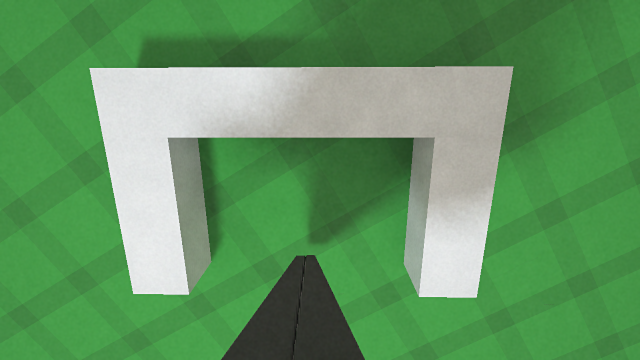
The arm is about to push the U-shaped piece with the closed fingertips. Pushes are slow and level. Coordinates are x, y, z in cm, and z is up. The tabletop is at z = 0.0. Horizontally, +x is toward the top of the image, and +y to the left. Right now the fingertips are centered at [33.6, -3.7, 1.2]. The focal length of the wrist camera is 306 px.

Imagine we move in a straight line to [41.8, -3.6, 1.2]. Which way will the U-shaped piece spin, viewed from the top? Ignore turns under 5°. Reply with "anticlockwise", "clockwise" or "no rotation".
no rotation
